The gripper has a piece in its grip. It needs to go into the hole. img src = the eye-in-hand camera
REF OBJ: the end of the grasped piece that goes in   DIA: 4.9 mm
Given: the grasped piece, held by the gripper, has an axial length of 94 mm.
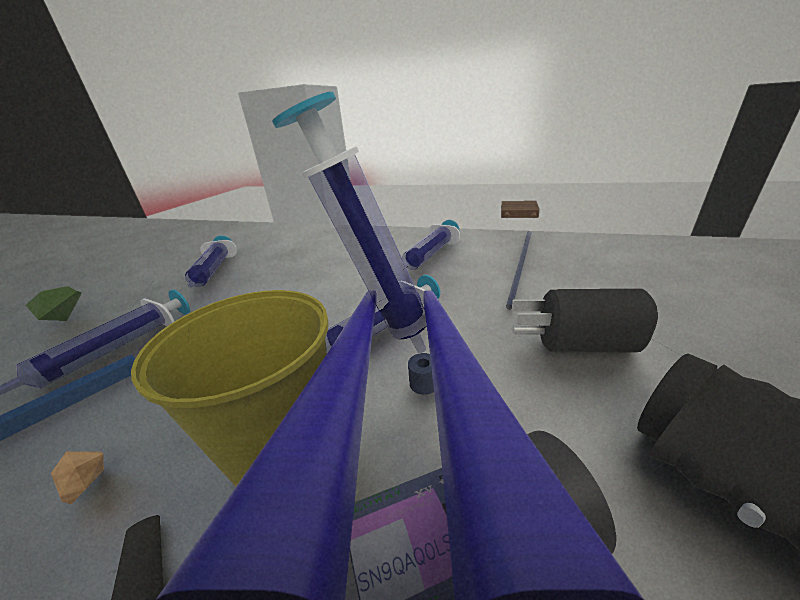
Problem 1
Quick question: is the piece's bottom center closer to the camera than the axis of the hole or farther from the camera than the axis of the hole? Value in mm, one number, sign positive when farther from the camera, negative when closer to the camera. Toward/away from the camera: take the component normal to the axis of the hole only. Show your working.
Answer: Bottom at [421, 349], hole at [423, 363]
Gap along the axis ≈ 14.8 mm
Pushed straight in, it lands at [423, 376]
Its miss has a component of 13.2 px closer to the camera
Scale that way ≈ 1.54 px/mm
Offset = 13.2 / 1.54 = 8.6 mm
Answer: -8.6

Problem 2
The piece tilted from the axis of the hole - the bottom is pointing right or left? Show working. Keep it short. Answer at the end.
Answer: Bottom at [421, 349]
50 mm back along its center line: [369, 243]
If it were straight, that would be at [415, 233]
The difference has a component of 46.6 px left
At about 2.91 px/mm, that's 46.6 / 2.91 = 16.0 mm
Its upper end leans asin(16.0 / 50) = 19° that way, so its bottom points right
Answer: right

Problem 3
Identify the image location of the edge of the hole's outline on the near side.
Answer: [423, 367]

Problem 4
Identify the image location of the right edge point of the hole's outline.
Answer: [429, 362]

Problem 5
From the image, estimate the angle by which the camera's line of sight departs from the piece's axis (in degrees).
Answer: 54°

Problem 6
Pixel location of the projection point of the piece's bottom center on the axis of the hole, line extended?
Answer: [421, 337]
